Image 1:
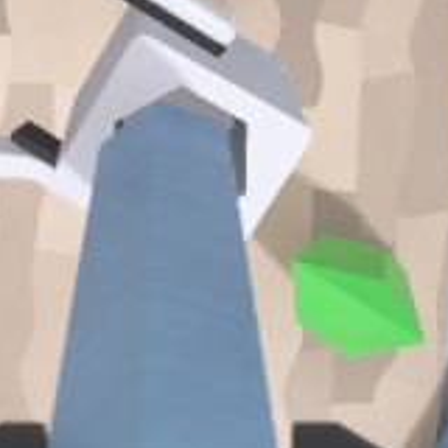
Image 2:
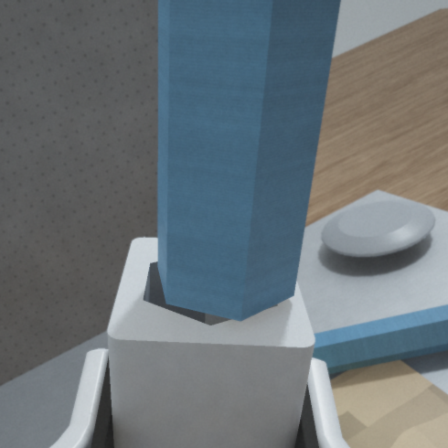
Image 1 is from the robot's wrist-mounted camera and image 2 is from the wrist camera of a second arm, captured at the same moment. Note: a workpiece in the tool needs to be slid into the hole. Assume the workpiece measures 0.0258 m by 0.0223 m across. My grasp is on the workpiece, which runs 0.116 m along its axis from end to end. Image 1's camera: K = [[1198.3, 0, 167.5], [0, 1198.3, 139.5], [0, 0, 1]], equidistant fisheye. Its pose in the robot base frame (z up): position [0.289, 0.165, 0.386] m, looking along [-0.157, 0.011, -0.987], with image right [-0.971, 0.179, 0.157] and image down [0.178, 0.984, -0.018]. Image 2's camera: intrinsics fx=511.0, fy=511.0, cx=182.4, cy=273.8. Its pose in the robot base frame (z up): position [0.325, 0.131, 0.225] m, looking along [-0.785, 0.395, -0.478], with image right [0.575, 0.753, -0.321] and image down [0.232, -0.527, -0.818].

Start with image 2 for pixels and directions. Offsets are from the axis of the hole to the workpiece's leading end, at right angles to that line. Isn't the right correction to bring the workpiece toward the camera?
No
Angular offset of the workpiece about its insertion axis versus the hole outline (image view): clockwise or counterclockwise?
counterclockwise
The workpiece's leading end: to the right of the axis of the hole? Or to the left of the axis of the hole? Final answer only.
Right
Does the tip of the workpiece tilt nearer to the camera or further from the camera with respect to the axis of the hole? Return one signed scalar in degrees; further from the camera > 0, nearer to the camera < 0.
0
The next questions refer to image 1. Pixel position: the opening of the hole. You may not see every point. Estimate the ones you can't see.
(180, 158)
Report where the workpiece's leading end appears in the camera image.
(168, 169)
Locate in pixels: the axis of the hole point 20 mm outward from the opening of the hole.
(182, 197)
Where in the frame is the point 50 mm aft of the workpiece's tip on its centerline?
(169, 285)
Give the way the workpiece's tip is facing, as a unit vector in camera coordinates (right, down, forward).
[0.00, -0.30, 0.96]
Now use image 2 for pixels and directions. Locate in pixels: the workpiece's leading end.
(223, 280)
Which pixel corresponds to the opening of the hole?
(209, 283)
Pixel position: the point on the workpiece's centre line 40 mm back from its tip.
(241, 37)
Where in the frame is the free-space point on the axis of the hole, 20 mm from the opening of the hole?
(216, 178)
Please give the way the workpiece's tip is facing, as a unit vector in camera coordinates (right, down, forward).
[-0.03, 0.87, 0.50]
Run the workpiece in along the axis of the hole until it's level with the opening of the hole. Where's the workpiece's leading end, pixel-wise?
(222, 286)
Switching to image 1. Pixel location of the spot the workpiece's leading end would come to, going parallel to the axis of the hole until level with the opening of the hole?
(168, 166)
